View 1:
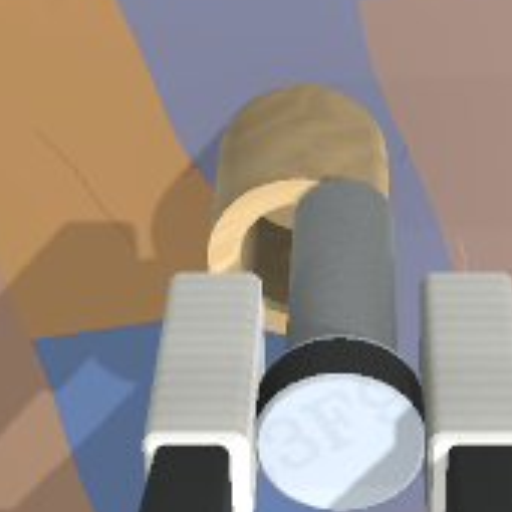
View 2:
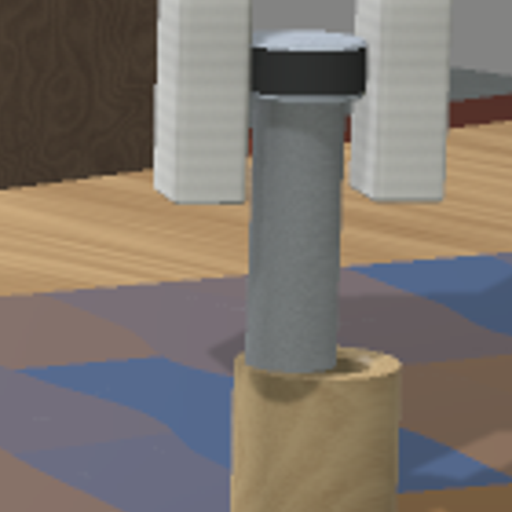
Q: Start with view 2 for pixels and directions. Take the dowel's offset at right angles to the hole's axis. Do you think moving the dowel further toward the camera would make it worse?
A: Yes

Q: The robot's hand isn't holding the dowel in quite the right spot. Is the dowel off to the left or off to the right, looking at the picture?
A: It's off to the left.
